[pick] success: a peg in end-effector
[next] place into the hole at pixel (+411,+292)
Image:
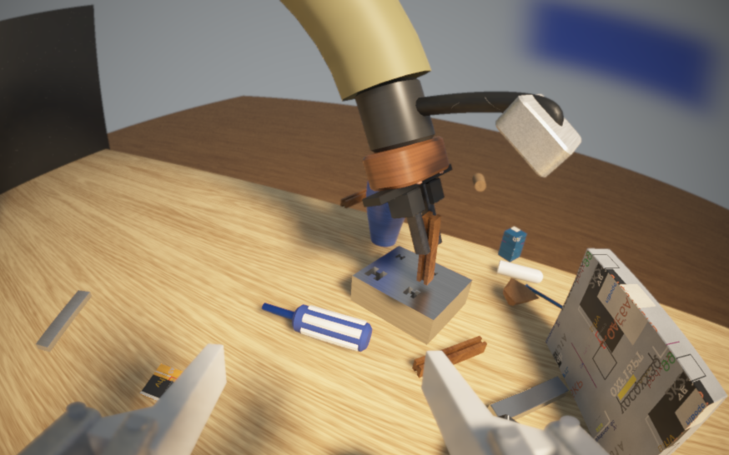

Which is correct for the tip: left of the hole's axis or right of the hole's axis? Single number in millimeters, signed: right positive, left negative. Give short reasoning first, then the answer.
Tip at [424, 279], hole at [411, 292]
Gap along the axis ≈ 5.7 mm
Pushed straight in, it lands at [423, 284]
Its miss has a component of 10.6 px right
Scale that way ≈ 1.16 px/mm
Offset = 10.6 / 1.16 = 9.1 mm
Answer: 9.1
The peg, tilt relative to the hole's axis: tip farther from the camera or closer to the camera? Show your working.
Tip at [424, 279]
50 mm back along its center line: [430, 231]
If it were straight, that would be at [434, 228]
The difference has a component of 3.5 px closer to the camera
At about 0.59 px/mm, that's 3.5 / 0.59 = 5.9 mm
Its top leans asin(5.9 / 50) = 7° that way, so its tip points farther from the camera
Answer: farther
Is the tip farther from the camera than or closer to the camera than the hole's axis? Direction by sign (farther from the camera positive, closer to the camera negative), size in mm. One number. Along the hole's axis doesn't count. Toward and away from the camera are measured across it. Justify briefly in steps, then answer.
Tip at [424, 279], hole at [411, 292]
Gap along the axis ≈ 5.7 mm
Pushed straight in, it lands at [423, 284]
Its miss has a component of 9.6 px farther from the camera
Scale that way ≈ 0.7 px/mm
Offset = 9.6 / 0.7 = 13.7 mm
Answer: 13.7
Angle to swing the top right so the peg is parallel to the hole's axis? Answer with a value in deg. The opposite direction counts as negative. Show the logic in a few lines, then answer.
Tip at [424, 279]
50 mm back along its center line: [430, 231]
If it were straight, that would be at [434, 228]
The difference has a component of 3.8 px left
At about 1.27 px/mm, that's 3.8 / 1.27 = 3.0 mm
Its top leans asin(3.0 / 50) = 3° that way, so its tip points right
Answer: 3
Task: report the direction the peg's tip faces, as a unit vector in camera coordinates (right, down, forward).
[0.07, 0.79, 0.61]
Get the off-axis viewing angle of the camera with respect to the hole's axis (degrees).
52
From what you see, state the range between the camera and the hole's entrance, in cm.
31.1 cm
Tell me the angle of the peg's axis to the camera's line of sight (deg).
48
